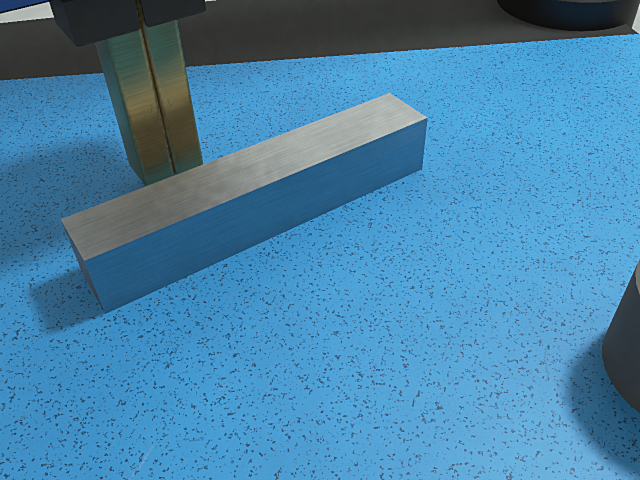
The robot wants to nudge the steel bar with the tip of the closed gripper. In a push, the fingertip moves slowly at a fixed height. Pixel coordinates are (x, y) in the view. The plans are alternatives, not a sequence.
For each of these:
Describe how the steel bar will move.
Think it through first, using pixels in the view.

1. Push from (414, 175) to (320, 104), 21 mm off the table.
Center of mass: (263, 191)
Looking along the push, its line passes 50 mm right of the center of mass.
Pushing on the right turns it counterclockwise.
Answer: It slides, and turns counterclockwise by about 35° (seen from above).

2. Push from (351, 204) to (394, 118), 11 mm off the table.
Center of mass: (263, 191)
Looking along the push, its line passes 36 mm right of the center of mass.
Pushing on the right turns it counterclockwise.
Answer: It slides, and turns counterclockwise by about 20° (seen from above).

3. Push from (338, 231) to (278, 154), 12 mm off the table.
Center of mass: (263, 191)
Looking along the push, its line passes 17 mm right of the center of mass.
Pushing on the right turns it counterclockwise.
Answer: It slides, and turns counterclockwise by about 30° (seen from above).

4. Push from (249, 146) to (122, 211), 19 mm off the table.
Center of mass: (263, 191)
Looking along the push, its line passes 23 mm right of the center of mass.
The fingertip meets that side 81° from head-on, so it slides along it, and the force ends up near the center of mass.
Answer: It slides along with almost no turn.

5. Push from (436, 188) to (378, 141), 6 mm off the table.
Center of mass: (263, 191)
Looking along the push, its line passes 67 mm right of the center of mass.
Pushing on the right turns it counterclockwise.
Answer: It slides, and turns counterclockwise by about 20° (seen from above).

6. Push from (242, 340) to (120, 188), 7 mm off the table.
Center of mass: (263, 191)
Looking along the push, its line passes 44 mm left of the center of mass.
Pushing on the left turns it clockwise.
Answer: It slides, and turns clockwise by about 45° (seen from above).

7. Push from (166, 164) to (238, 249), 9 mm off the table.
Center of mass: (263, 191)
Looking along the push, its line passes 23 mm right of the center of mass.
Pushing on the right turns it counterclockwise.
Answer: It slides, and turns counterclockwise by about 30° (seen from above).
